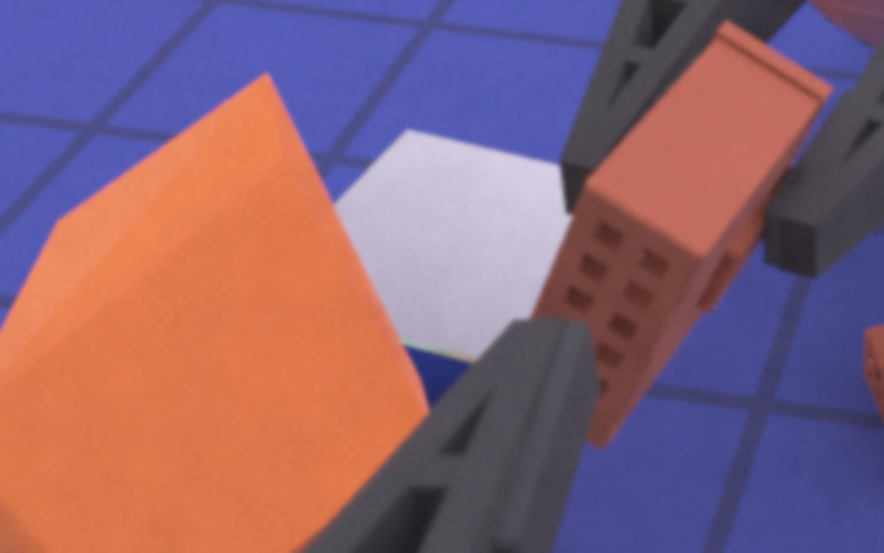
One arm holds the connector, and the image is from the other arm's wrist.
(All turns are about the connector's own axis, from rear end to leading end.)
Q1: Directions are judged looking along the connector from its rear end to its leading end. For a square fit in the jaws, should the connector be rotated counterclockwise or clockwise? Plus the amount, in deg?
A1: 22 deg clockwise
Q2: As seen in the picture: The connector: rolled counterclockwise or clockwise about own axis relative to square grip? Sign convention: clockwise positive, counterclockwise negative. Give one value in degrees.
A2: 22
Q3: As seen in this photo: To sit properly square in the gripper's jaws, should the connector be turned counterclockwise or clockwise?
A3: counterclockwise
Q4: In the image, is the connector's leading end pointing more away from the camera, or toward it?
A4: toward
